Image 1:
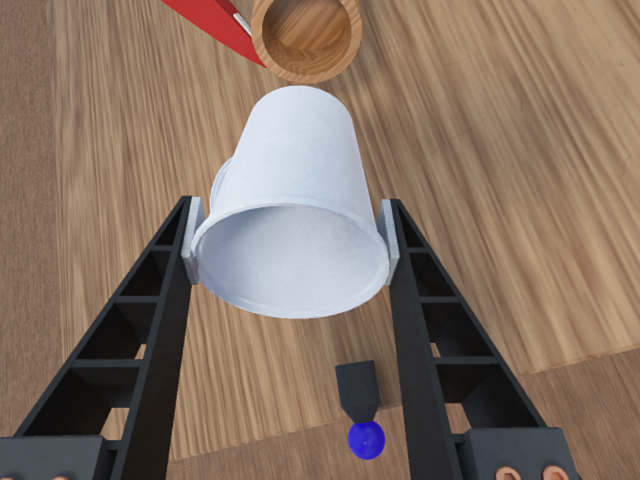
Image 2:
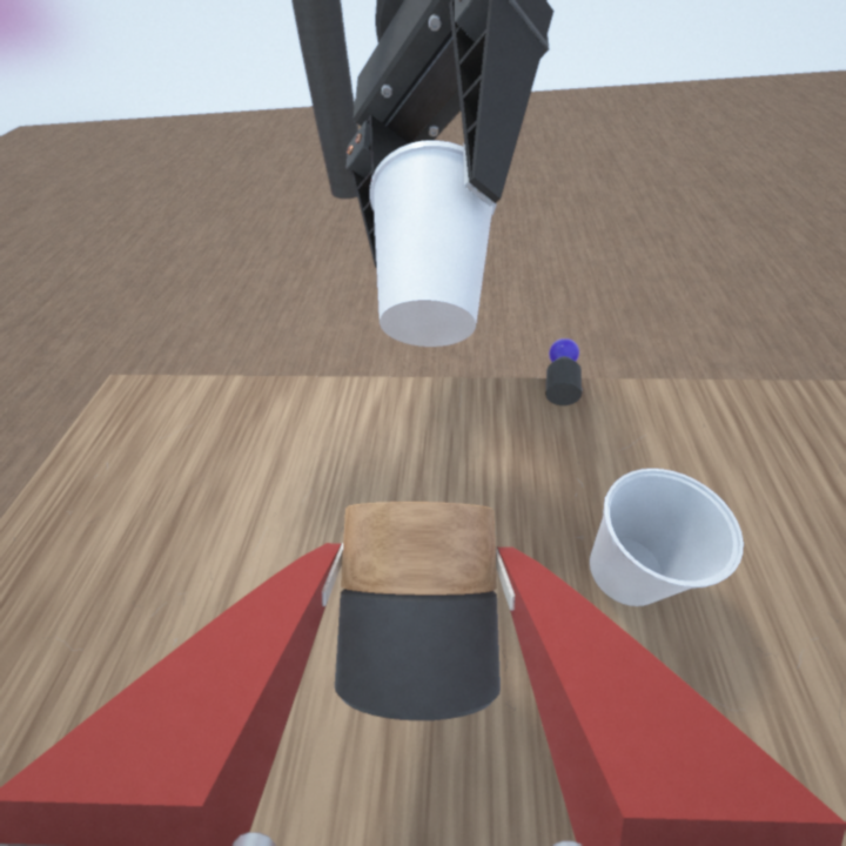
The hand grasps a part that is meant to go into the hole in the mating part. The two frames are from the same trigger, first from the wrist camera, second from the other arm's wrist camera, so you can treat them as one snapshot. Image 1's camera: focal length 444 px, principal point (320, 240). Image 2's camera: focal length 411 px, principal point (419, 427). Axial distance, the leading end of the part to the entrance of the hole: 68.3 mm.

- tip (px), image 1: (301, 132)
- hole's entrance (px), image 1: (306, 34)
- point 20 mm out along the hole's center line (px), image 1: (307, 58)
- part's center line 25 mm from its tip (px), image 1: (297, 183)
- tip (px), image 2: (427, 325)
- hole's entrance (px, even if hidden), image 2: (419, 509)
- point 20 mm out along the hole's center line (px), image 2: (420, 451)
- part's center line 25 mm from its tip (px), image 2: (430, 267)
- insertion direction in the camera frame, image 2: [-0.01, 0.96, -0.28]
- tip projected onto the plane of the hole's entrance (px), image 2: (425, 509)
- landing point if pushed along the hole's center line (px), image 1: (300, 34)
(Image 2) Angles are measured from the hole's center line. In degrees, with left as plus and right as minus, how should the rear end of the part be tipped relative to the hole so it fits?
+2°
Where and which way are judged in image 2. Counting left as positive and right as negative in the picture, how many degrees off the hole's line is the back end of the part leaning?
-2°
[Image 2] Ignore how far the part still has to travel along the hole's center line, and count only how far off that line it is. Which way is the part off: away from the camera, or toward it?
toward
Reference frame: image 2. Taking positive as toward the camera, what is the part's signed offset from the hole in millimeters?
+2.1 mm
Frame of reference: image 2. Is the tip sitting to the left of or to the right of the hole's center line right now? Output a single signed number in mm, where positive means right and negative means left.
2.1
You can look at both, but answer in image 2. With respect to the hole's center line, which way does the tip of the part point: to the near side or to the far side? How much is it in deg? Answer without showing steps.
far side, 2°
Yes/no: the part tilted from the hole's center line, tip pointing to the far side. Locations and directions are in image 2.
yes
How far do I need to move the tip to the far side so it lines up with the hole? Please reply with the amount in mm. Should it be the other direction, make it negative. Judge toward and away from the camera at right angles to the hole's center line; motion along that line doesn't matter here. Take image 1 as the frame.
-0.1
